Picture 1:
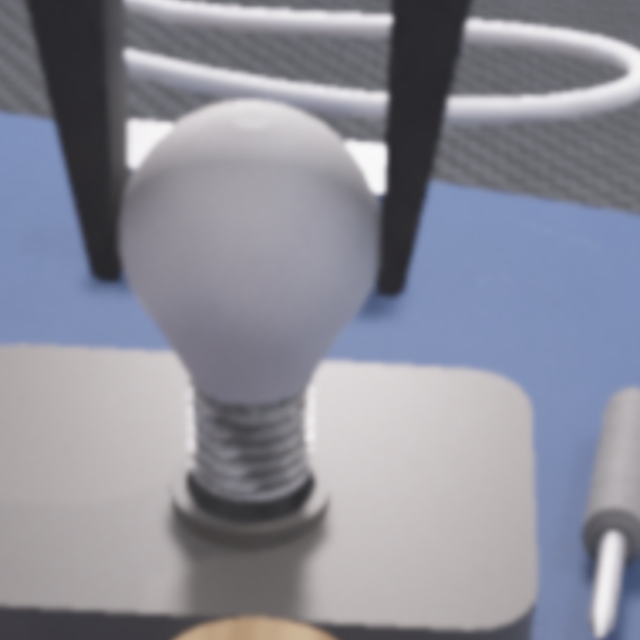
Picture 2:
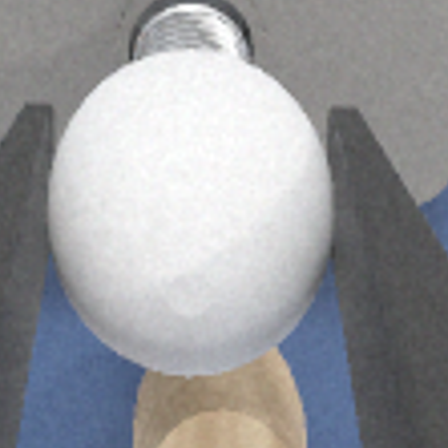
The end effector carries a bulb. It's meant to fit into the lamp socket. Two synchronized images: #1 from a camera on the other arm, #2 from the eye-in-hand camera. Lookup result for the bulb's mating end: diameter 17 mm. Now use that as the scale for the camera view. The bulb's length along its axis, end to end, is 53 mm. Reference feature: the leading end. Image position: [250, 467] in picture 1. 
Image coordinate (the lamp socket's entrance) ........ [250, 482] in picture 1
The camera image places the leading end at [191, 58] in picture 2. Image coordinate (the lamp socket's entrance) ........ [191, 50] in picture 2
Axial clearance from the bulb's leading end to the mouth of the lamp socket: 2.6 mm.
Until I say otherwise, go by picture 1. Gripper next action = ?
It's lined up and straight, so guide it straight in.
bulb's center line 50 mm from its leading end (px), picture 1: [251, 144]
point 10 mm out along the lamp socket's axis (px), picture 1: [250, 424]
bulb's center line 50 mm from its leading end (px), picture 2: [190, 273]
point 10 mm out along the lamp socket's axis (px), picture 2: [191, 82]
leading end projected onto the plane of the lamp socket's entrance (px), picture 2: [191, 50]
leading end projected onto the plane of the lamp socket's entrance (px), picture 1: [250, 482]
